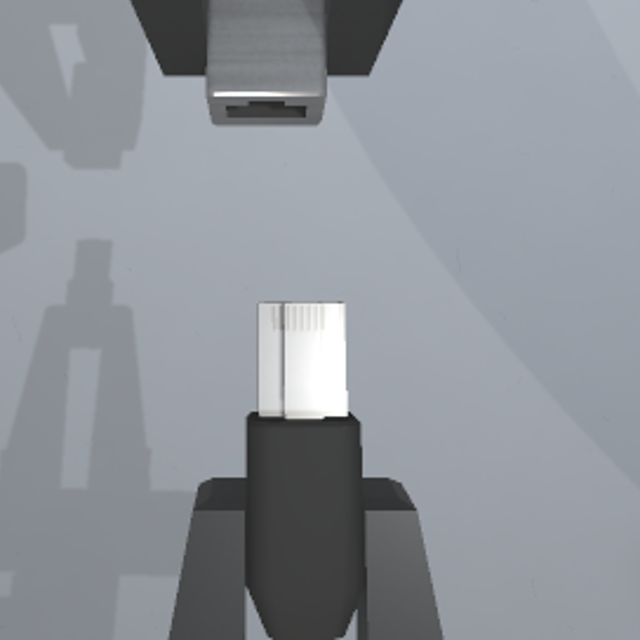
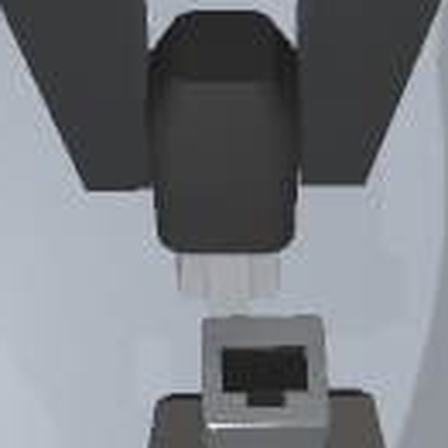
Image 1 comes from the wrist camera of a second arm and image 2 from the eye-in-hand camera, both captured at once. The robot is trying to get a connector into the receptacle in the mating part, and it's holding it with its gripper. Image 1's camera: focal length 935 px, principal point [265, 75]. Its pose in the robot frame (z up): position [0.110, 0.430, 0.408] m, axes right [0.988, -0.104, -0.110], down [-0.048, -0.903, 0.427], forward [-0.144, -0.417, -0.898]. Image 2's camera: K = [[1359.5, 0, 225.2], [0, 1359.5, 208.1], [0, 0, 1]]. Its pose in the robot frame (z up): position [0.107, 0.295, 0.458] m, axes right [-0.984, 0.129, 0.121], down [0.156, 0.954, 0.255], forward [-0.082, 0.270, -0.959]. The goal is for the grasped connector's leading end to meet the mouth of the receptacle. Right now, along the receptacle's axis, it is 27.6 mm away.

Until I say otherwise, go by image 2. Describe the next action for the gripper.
Tilt the connector's rear end 4 degrees towards the camera, pivoting on its tip. Move the connector 5 mm right and 1 mm away from the camera. Then guide it straight in.
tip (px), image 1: [299, 301]
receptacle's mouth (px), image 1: [266, 111]
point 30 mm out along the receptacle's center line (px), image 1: [266, 319]
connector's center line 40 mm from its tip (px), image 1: [304, 620]
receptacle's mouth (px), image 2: [264, 369]
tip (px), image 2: [228, 277]
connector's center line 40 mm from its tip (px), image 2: [221, 51]
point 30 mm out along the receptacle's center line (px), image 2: [267, 263]
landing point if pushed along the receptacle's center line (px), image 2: [230, 372]
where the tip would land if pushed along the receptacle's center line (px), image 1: [297, 111]

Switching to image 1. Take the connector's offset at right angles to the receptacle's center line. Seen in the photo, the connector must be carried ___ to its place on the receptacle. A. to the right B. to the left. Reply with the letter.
B
